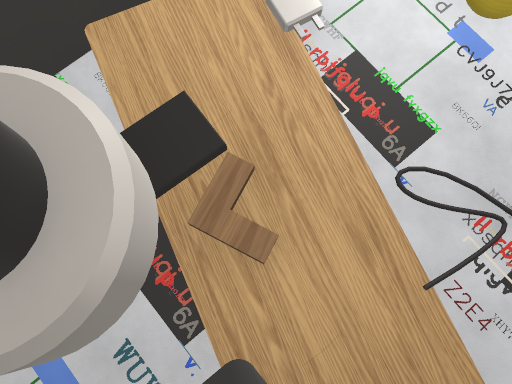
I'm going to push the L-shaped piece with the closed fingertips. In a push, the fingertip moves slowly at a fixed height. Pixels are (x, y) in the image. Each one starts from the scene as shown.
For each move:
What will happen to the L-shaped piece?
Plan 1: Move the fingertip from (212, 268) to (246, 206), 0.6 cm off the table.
It slides, and turns counterclockwise by about 20° (seen from above).
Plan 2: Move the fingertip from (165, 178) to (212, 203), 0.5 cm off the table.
It slides along with almost no turn.
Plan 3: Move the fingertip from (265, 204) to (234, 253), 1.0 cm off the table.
It slides, and turns clockwise by about 45° (seen from above).
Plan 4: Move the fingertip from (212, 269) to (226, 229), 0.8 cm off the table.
It slides along with almost no turn.
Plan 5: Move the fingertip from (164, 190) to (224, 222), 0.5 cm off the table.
It slides, and turns counterclockwise by about 25° (seen from above).
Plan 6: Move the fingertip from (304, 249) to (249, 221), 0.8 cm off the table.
It slides along with almost no turn.
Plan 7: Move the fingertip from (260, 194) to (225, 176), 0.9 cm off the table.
It slides, and turns counterclockwise by about 35° (seen from above).
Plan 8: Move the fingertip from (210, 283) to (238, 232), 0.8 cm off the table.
It slides, and turns counterclockwise by about 15° (seen from above).
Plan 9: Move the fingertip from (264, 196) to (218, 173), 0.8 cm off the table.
It slides, and turns counterclockwise by about 40° (seen from above).
